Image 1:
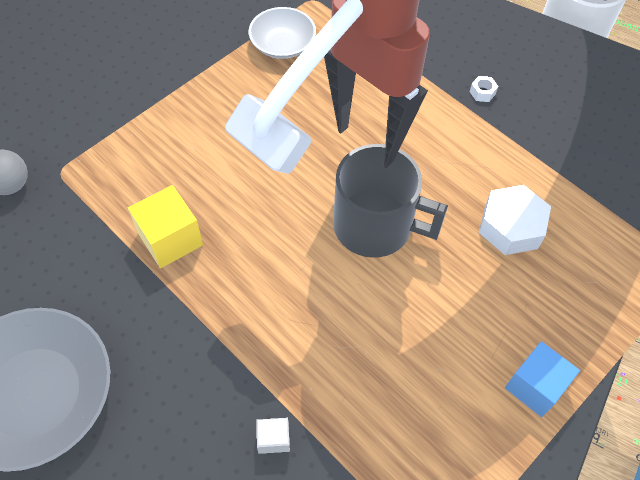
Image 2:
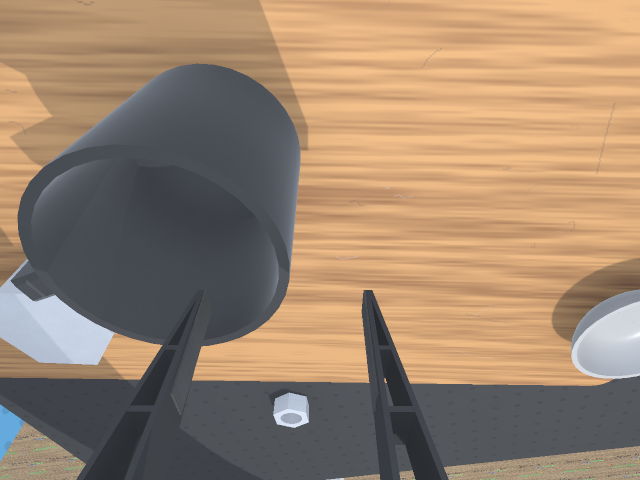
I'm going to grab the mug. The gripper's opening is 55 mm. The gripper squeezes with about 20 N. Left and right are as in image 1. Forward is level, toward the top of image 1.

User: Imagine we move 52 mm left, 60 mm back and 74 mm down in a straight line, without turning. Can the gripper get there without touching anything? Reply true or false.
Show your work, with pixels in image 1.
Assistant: Path of the gripper's tip: (365, 146) to (311, 239)
Height above the table: 72 mm to -2 mm
After 68 mm, a finger hits the mug at (356, 205).
Answer: false
